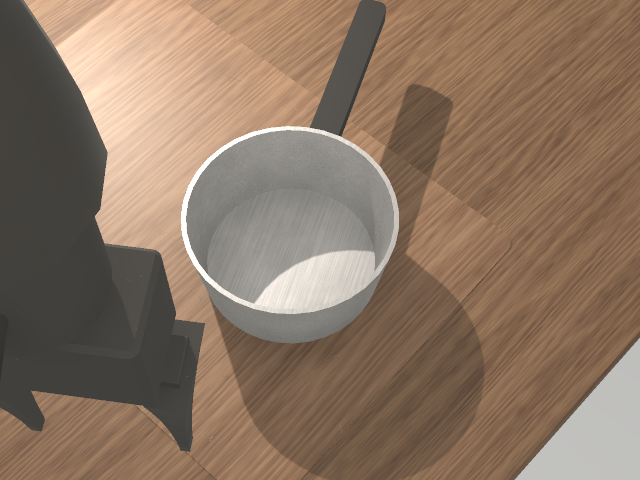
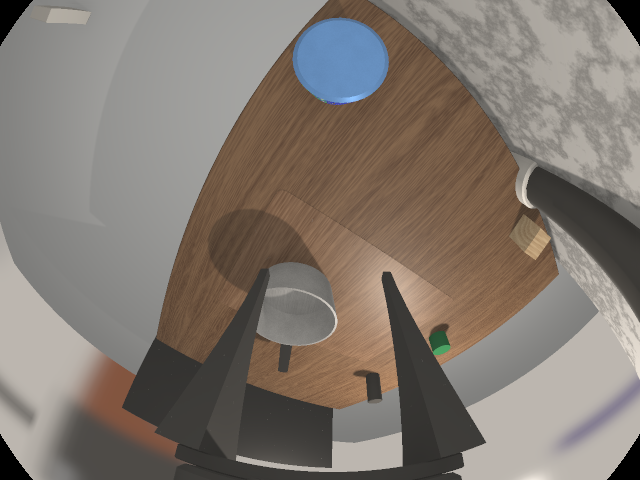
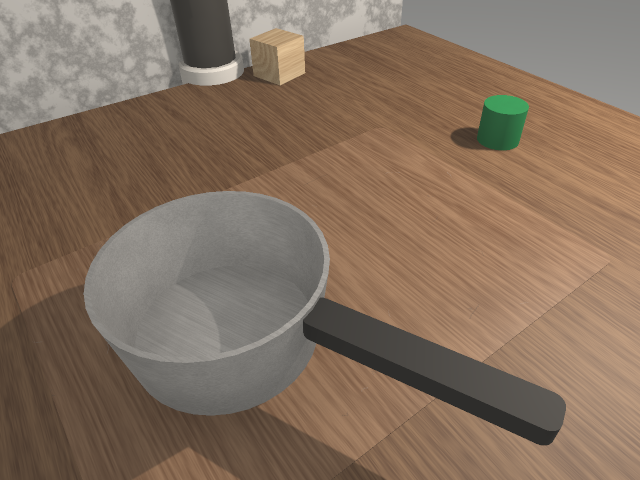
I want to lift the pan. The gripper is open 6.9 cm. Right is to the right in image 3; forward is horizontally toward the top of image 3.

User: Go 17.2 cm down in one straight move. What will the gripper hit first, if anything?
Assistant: Nothing
